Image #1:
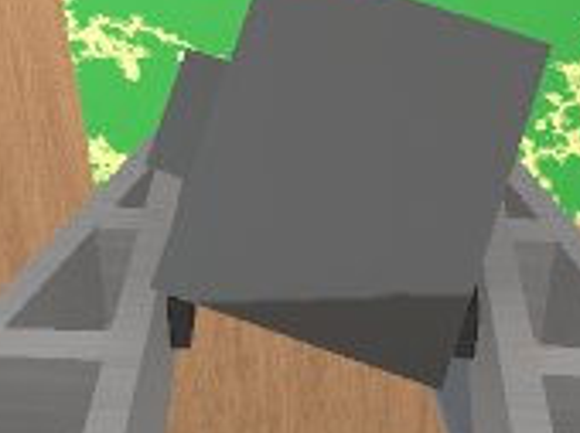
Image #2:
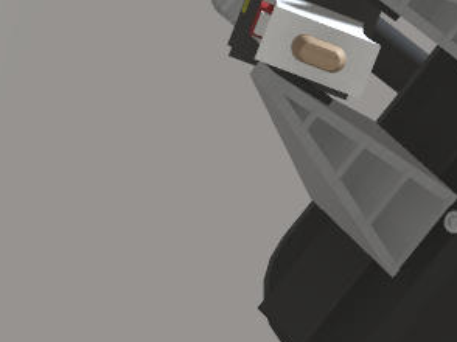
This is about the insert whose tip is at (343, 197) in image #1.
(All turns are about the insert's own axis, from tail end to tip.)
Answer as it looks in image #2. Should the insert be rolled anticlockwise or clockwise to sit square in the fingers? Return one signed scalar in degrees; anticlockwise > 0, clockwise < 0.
-17
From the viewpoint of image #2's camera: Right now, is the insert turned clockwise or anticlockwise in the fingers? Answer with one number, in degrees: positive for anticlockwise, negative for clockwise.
+17
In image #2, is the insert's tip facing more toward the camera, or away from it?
toward
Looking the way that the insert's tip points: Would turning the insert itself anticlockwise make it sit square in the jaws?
yes
